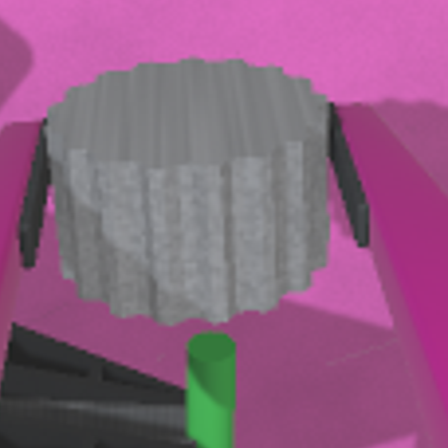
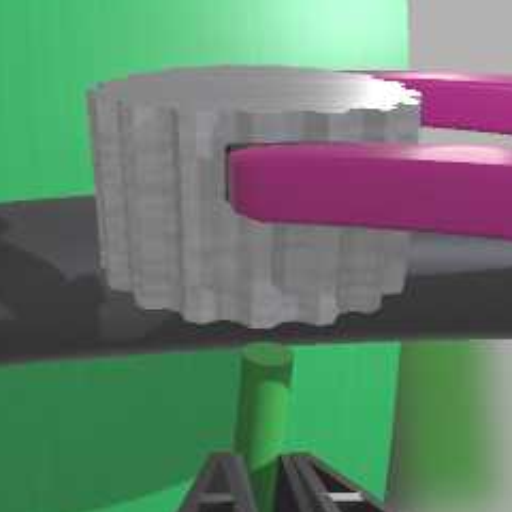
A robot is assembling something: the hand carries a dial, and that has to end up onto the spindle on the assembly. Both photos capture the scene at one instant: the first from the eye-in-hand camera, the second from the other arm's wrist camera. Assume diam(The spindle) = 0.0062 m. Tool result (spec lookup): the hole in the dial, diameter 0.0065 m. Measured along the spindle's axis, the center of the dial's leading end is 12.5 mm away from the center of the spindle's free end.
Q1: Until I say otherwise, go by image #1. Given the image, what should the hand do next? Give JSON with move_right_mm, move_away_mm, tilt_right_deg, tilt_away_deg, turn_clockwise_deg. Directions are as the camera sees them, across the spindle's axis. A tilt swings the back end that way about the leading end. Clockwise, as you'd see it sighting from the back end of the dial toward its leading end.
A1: {"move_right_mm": 1.9, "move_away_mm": -3.0, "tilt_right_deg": 3, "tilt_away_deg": -4, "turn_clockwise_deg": 0}
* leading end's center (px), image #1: (196,250)
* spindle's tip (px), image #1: (211,346)
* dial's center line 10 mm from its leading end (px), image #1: (192,178)
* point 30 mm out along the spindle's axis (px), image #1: (212,137)
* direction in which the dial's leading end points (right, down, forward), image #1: [0.02, 0.91, 0.41]
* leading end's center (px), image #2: (254,258)
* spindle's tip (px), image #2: (268,353)
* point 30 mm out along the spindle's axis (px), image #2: (289,99)
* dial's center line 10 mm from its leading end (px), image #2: (254,170)
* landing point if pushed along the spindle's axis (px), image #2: (245,360)
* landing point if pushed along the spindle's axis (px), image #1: (196,331)
